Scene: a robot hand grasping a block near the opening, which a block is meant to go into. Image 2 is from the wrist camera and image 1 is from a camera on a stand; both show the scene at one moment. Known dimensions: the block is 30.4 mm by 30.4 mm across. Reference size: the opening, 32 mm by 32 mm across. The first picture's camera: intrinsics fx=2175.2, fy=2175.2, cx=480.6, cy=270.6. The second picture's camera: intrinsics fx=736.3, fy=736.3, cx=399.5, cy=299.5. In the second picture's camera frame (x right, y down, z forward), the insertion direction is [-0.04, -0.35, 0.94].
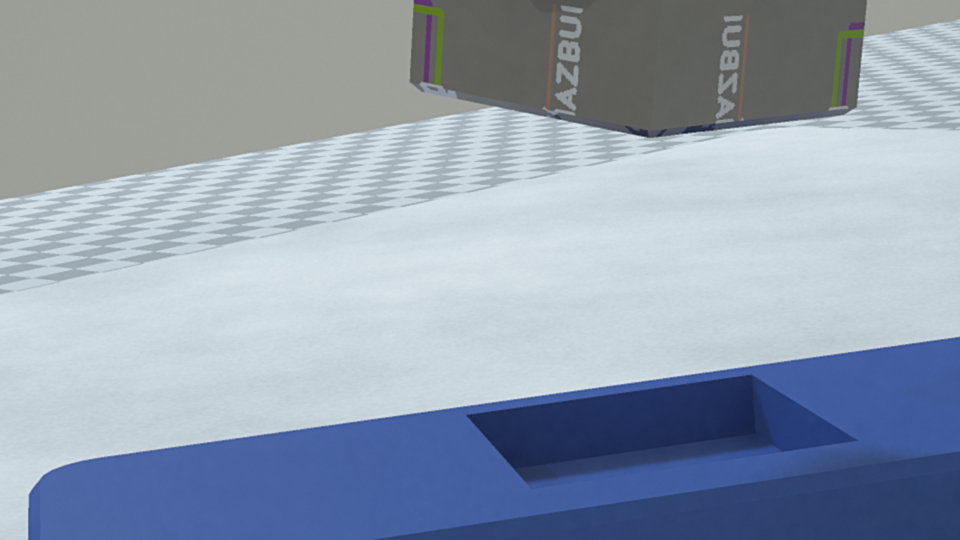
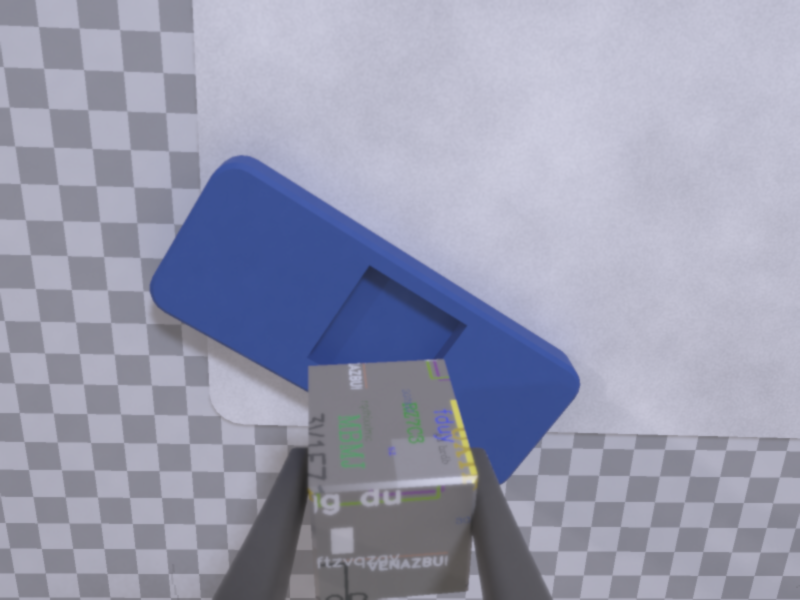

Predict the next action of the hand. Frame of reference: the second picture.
Tilt the block's rear end 4 deg left and 8 deg toward the camera, pivoting on its leading end. Roll it 34 deg clockwise, as seen from its rear end. Shift the block 3.2 mm right and 3.9 mm toward the camera. Then push it straight in.
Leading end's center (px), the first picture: (632, 103)
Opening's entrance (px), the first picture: (650, 427)
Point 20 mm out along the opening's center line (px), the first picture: (634, 231)
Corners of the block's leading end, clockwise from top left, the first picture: (421, 91), (619, 74), (843, 115), (649, 138)
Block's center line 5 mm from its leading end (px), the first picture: (636, 51)
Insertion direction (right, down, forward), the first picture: [0.10, 0.98, 0.17]
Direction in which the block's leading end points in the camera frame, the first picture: [-0.06, 0.97, 0.22]
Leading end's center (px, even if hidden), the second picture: (376, 414)
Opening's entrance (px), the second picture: (386, 341)
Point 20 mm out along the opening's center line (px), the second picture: (388, 374)
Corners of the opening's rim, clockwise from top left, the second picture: (369, 265), (467, 325), (402, 412), (306, 357)
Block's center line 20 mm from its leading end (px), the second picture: (384, 473)
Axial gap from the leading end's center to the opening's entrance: 33.2 mm
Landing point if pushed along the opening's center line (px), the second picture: (375, 355)
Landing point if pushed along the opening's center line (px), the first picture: (660, 438)

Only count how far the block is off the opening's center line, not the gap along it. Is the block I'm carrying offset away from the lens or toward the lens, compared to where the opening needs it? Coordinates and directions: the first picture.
It's offset toward the lens.
